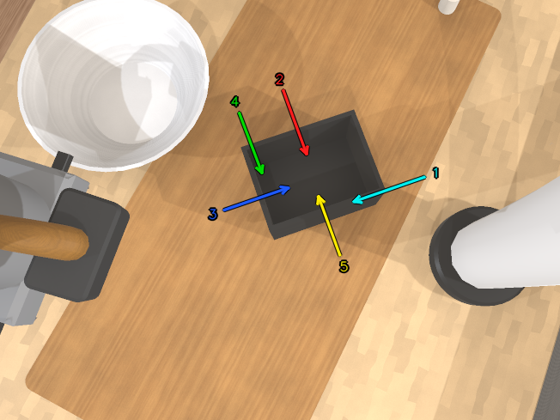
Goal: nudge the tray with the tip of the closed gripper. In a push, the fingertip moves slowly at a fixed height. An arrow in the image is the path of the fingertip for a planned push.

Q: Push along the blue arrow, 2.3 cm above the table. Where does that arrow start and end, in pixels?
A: From (224, 210) to (288, 187)

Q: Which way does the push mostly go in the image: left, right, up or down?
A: right

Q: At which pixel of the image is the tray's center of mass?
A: (312, 179)

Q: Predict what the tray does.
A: It slides along with almost no turn.
